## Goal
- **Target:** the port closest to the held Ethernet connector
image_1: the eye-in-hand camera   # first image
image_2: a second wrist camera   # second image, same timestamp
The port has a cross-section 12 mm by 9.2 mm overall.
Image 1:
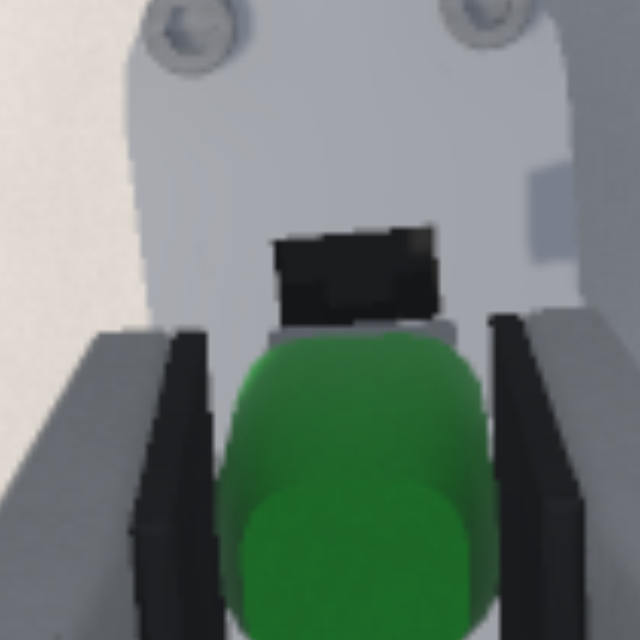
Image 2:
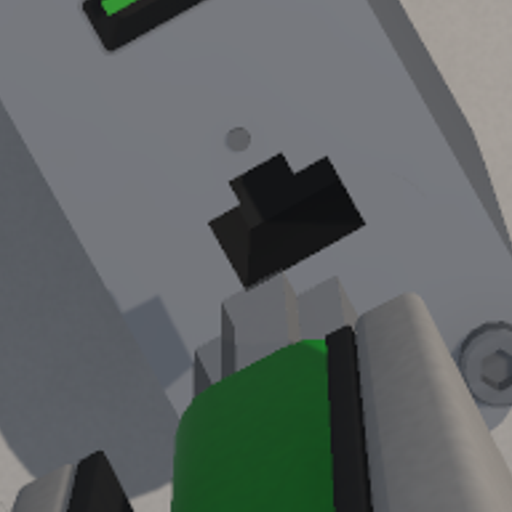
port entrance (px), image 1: (357, 278)
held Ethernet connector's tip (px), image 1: (365, 374)
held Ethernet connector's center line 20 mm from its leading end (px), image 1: (361, 470)
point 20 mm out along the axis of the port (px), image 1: (363, 350)
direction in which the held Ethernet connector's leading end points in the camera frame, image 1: [-0.03, -0.30, 0.95]
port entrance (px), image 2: (286, 223)
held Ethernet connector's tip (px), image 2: (286, 350)
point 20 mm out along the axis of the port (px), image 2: (286, 319)
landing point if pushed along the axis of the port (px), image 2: (286, 223)
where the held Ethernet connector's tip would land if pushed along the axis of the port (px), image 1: (358, 279)

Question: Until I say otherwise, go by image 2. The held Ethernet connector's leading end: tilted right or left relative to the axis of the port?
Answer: left
